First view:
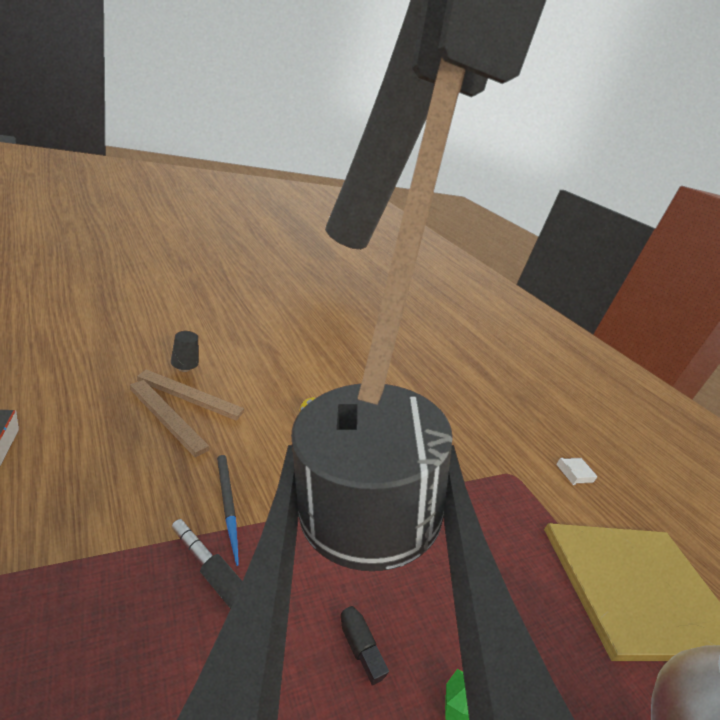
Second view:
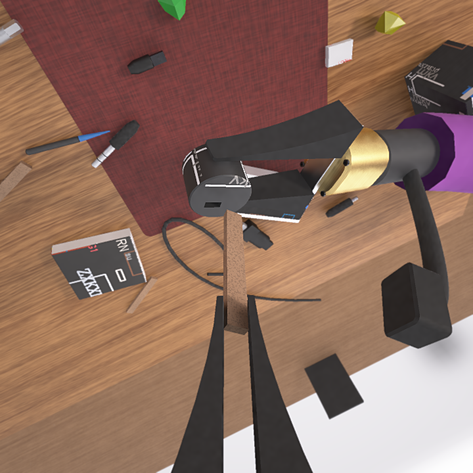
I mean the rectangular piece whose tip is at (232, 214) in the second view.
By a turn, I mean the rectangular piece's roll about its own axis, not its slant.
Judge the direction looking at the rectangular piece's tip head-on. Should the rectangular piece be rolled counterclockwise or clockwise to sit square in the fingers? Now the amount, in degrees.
26 deg clockwise
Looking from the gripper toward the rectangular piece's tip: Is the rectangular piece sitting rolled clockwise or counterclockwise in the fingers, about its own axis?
Clockwise
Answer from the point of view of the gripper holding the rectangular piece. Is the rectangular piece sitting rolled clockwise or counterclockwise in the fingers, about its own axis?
Clockwise
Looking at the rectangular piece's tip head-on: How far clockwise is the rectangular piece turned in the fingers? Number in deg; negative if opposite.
-26
